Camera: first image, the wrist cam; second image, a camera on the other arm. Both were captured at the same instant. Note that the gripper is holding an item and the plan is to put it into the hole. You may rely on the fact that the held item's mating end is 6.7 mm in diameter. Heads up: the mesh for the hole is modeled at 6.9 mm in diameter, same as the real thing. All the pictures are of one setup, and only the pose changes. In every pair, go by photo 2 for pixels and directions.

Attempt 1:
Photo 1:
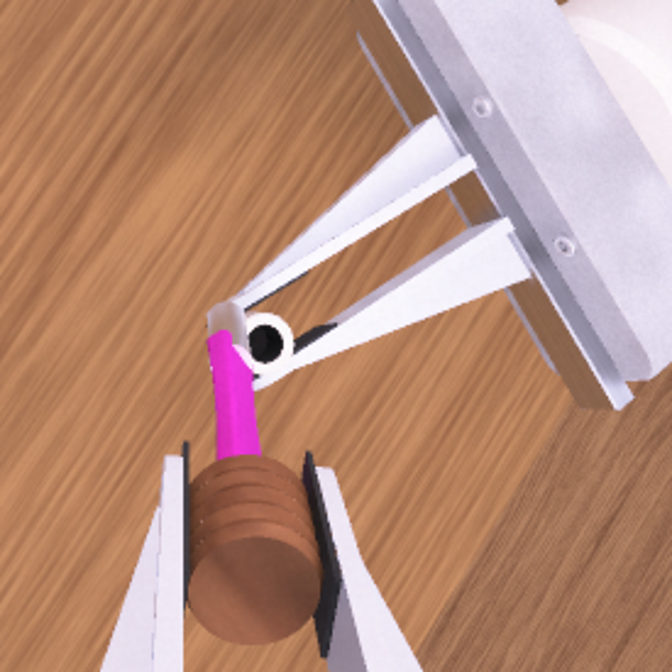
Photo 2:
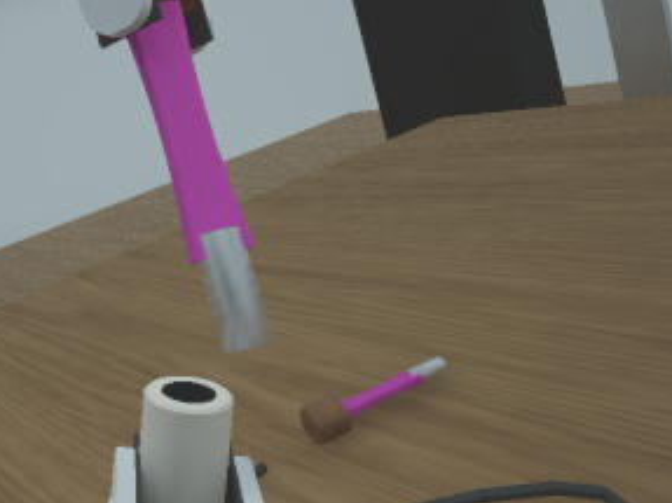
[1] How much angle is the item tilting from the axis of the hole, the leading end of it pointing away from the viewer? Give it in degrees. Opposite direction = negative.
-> -17
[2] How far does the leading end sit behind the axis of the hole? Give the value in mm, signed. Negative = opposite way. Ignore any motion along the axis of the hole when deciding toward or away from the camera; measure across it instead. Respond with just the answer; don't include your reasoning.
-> 6

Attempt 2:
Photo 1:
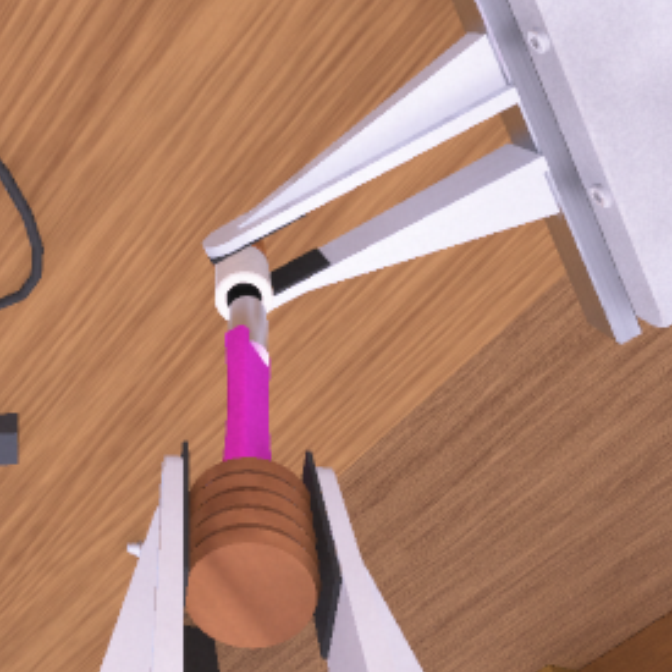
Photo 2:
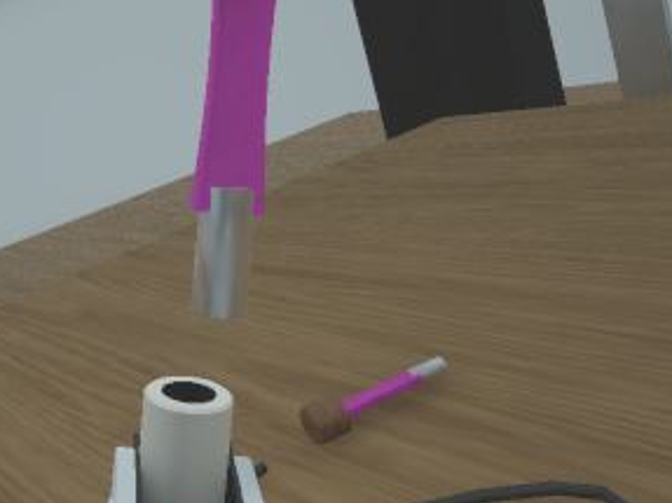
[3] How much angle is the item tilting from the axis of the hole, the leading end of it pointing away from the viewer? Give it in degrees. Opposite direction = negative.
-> -2
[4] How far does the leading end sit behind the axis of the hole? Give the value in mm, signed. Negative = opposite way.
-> -1

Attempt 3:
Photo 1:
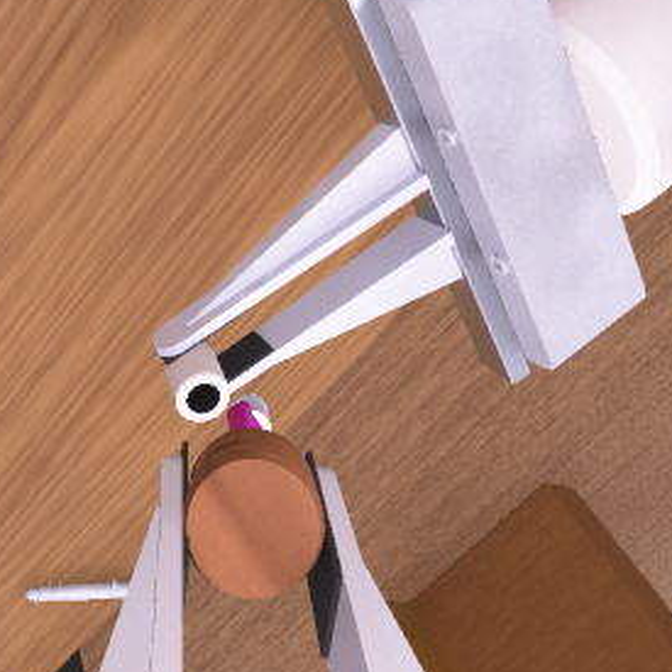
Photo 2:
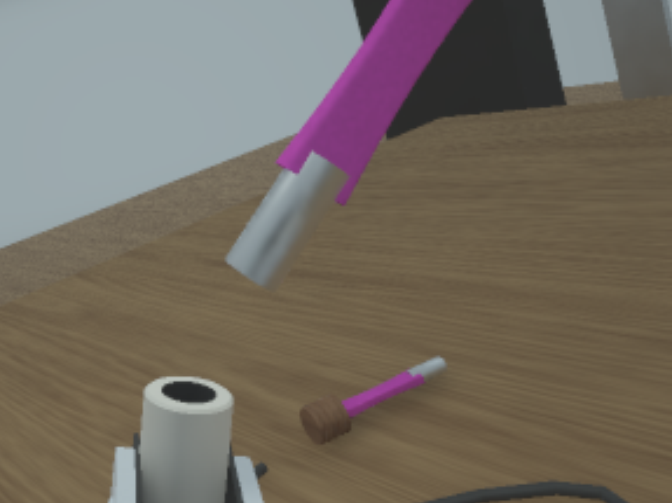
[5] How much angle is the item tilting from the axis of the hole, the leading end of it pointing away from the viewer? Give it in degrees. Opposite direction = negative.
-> -7
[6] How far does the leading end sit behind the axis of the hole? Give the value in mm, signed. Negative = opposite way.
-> -7

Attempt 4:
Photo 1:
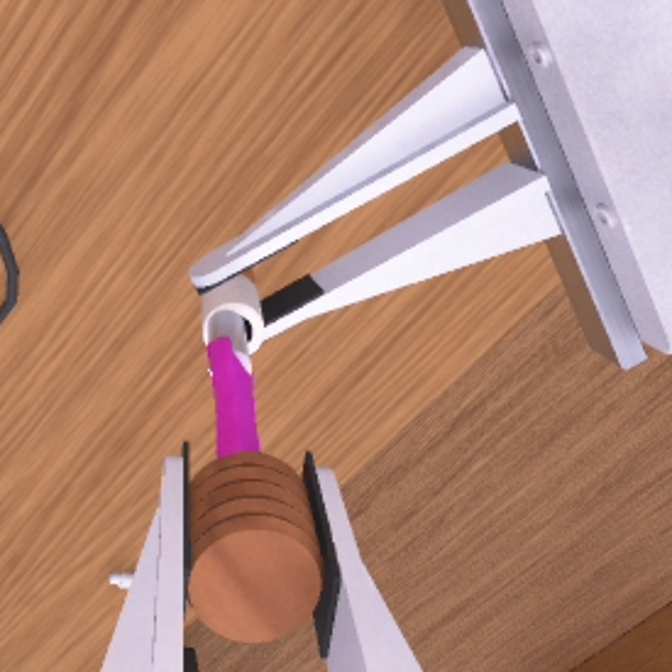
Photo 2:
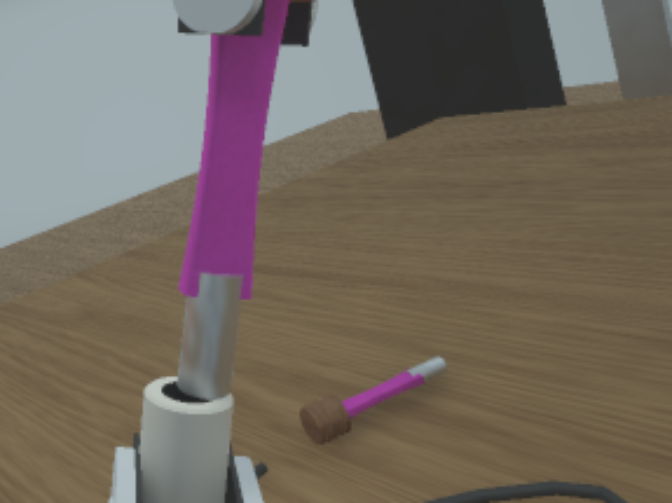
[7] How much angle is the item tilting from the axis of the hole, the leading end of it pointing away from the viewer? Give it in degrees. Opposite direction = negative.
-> 1
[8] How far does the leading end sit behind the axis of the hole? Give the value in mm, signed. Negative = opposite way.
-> 1

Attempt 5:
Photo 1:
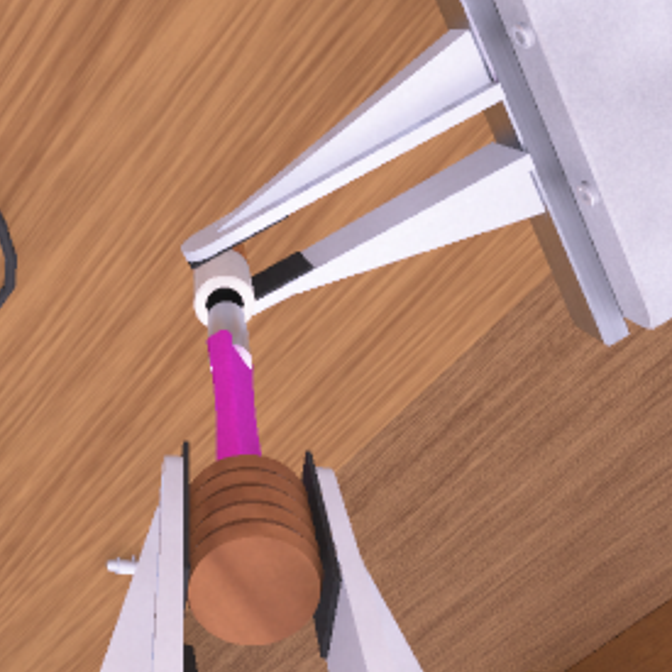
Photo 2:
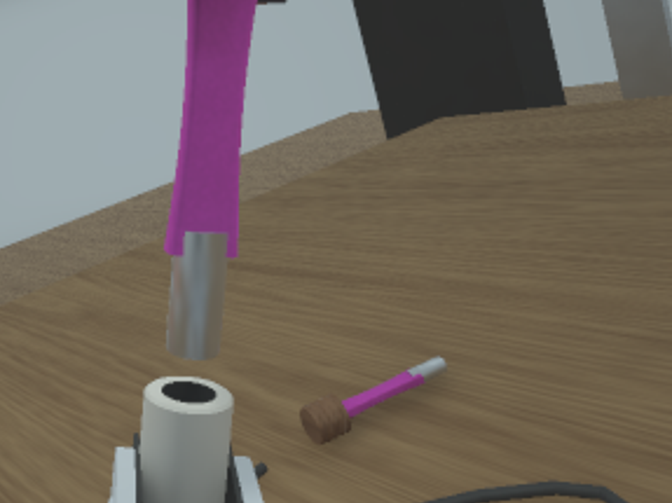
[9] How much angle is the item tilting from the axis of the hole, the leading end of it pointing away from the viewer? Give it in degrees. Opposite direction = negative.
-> 0
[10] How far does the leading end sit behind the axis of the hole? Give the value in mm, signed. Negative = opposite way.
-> 0

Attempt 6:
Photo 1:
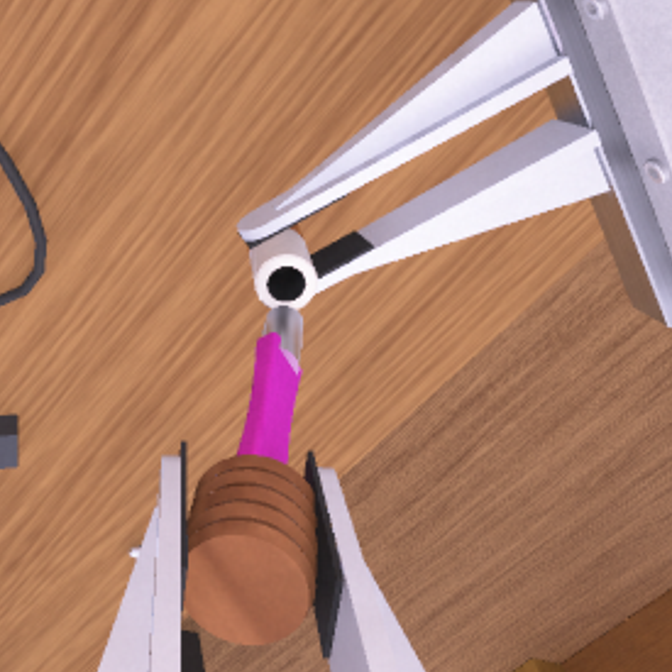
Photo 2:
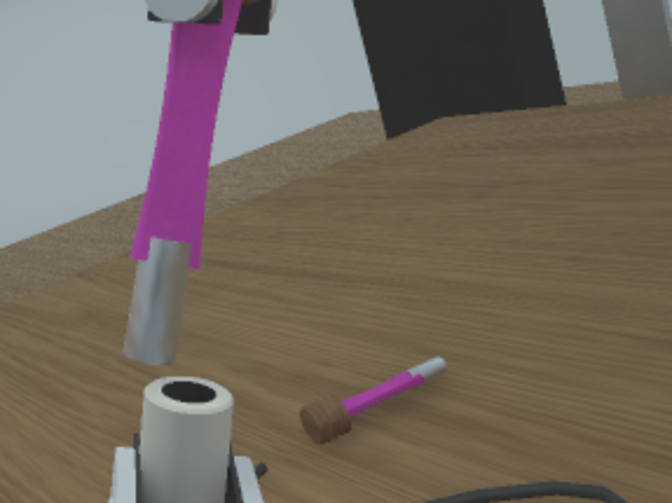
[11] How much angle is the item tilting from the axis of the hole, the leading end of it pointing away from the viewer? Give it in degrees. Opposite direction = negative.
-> -10
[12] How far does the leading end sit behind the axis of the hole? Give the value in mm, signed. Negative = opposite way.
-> 3
